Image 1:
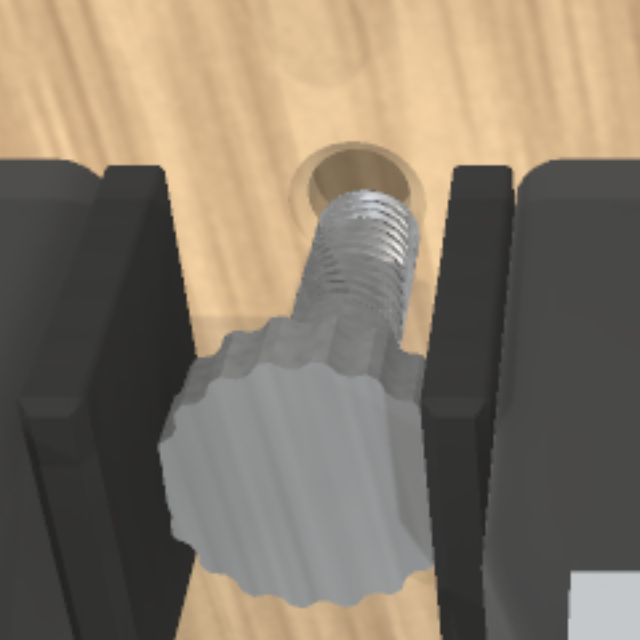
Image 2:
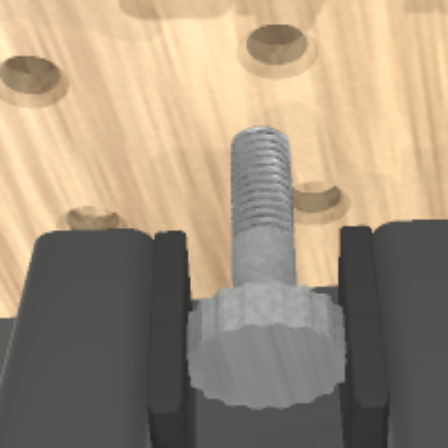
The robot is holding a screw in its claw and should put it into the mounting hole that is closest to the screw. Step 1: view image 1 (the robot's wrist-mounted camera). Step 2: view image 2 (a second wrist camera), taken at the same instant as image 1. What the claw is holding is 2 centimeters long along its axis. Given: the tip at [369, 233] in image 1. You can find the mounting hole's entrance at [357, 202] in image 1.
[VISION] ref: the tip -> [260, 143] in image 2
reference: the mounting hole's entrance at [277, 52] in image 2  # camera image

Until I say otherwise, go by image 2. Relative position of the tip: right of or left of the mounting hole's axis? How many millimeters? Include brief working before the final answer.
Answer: Tip at [260, 143], mounting hole at [277, 52]
Gap along the axis ≈ 7.7 mm
Pushed straight in, it lands at [259, 72]
Its miss has a component of 18.1 px left
Scale that way ≈ 11.7 px/mm
Offset = 18.1 / 11.7 = 1.5 mm
Final answer: 1.5 mm left
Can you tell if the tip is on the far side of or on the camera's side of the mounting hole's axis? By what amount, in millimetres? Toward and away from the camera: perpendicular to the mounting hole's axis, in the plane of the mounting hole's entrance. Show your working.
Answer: Image 2: tip at [260, 143], mounting hole at [277, 52]
Image 1: tip at [369, 233], mounting hole at [357, 202]
Let g be the gap along the axis, d the offset away from image 2's camera, and s the offset to the right in image 2
s ≈ -1.6 mm
In image 2 it looks 7.5 mm out along the axis: 0.74 g + 0.67 d + 0.01 s = 7.5
In image 1 it looks 1.3 mm out along the axis: 0.49 g - 0.84 d + 0.22 s = 1.3
Solving: g = 7.8 mm, d = 2.6 mm
Final answer: 2.6 mm to the far side
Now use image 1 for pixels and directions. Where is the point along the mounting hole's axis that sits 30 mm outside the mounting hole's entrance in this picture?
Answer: [276, 575]
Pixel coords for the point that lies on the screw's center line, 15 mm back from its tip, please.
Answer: [326, 413]
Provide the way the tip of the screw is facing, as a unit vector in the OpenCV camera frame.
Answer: [0.00, -0.53, 0.85]
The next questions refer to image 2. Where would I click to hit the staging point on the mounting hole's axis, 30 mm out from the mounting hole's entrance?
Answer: [284, 375]
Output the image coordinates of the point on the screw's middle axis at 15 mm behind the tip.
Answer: [265, 303]
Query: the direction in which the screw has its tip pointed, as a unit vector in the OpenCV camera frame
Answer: [-0.01, -0.69, 0.72]
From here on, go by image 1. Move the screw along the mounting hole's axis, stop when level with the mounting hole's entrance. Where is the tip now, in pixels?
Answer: [384, 157]
